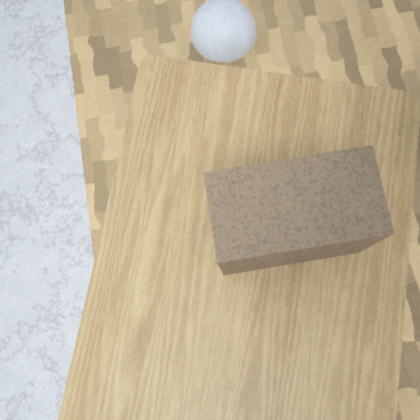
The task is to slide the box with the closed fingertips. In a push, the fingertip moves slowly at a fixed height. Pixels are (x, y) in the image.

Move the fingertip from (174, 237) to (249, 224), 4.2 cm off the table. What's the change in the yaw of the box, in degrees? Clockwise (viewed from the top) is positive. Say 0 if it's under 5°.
0
